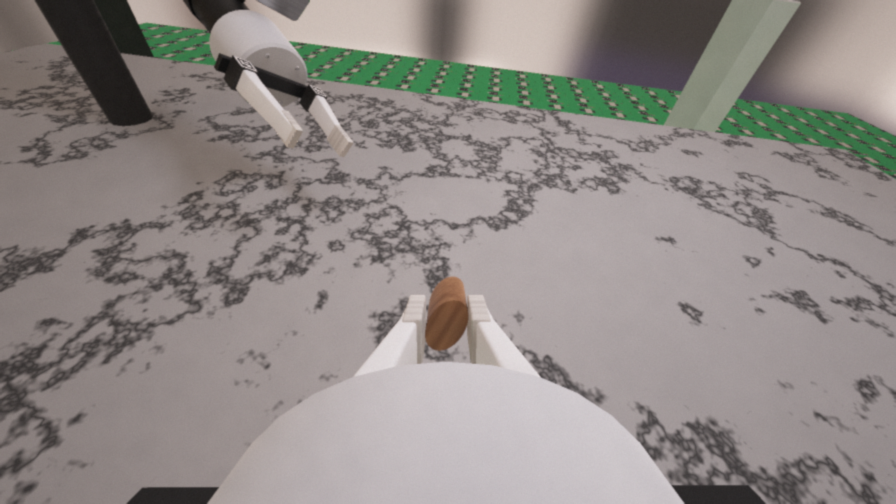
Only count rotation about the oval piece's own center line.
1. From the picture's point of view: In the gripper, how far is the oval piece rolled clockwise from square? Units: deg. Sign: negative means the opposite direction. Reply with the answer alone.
28
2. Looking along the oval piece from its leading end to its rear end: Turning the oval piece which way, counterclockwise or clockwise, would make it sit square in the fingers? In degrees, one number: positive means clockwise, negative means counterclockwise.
28
